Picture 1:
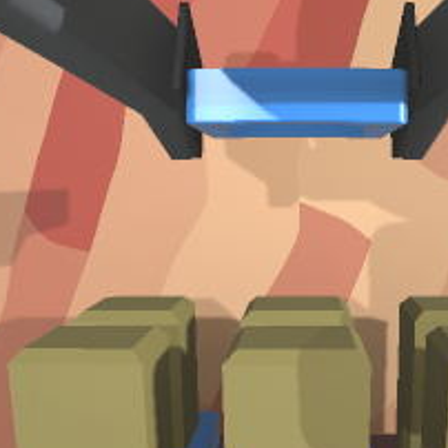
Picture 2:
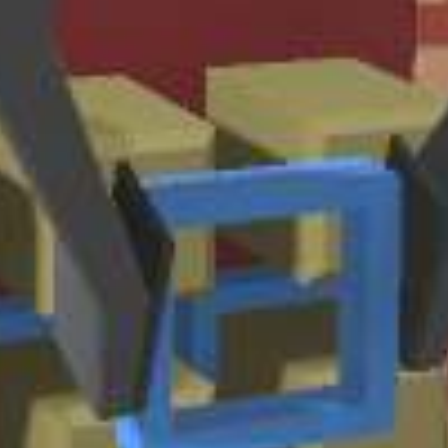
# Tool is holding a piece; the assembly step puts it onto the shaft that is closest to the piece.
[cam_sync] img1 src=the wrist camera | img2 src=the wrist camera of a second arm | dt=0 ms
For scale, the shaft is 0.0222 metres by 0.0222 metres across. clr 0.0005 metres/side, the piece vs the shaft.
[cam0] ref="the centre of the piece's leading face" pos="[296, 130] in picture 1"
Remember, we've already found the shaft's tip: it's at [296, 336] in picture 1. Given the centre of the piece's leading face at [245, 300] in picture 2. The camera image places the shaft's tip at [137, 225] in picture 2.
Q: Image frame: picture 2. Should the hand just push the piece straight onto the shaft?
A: Yes. It's lined up and straight, so slide it straight on.
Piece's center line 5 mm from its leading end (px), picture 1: [296, 100]
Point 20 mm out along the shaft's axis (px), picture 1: [296, 213]
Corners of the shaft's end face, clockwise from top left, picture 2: [64, 160], [206, 147], [206, 287], [66, 304]
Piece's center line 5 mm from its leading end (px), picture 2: [263, 313]
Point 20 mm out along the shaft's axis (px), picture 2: [200, 267]
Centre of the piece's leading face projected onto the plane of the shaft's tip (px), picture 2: [137, 227]
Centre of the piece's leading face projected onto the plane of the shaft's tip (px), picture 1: [296, 336]
